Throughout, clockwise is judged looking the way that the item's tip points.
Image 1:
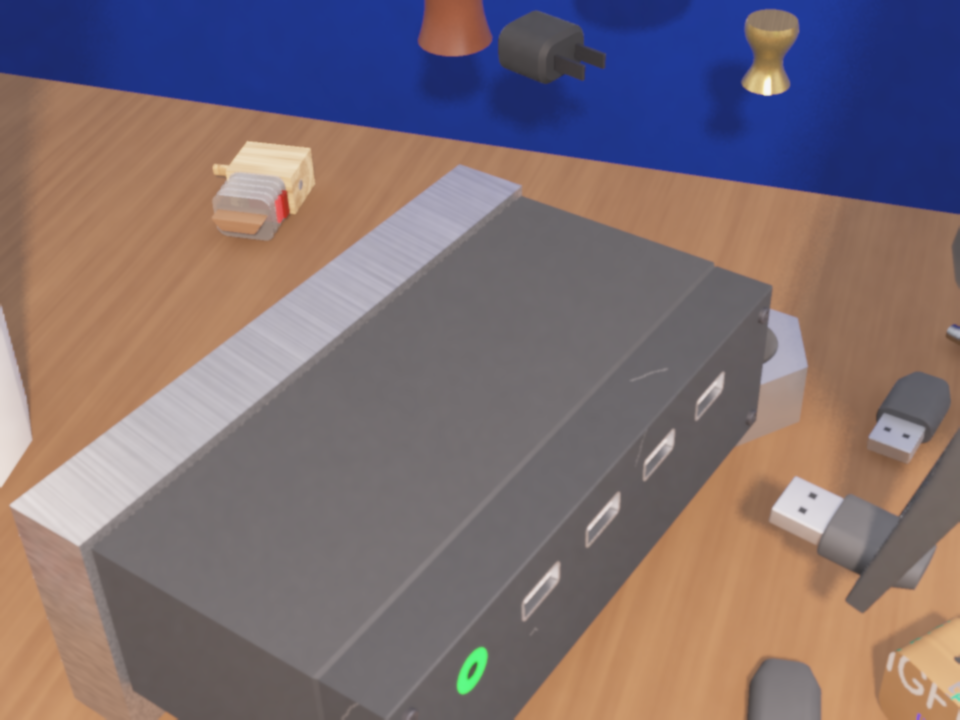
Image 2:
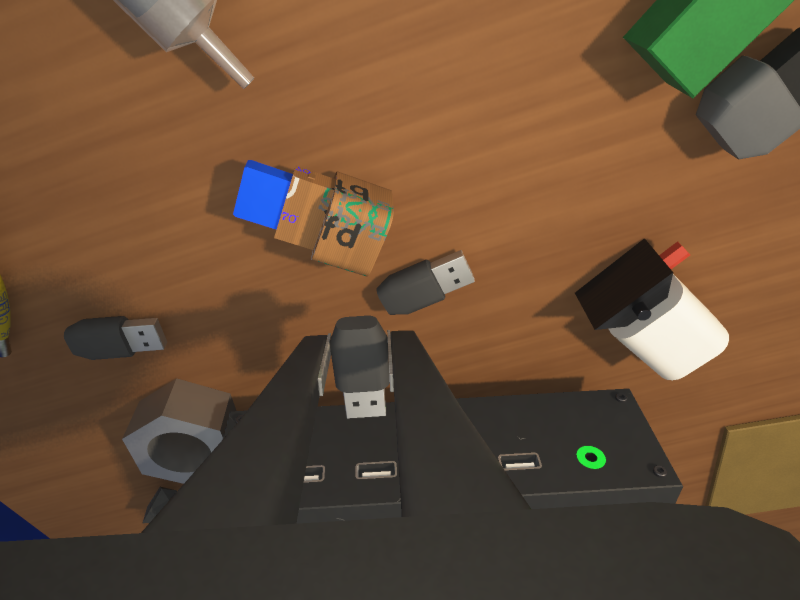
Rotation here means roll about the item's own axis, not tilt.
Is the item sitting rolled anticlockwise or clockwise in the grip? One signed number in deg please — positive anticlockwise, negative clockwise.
0.0
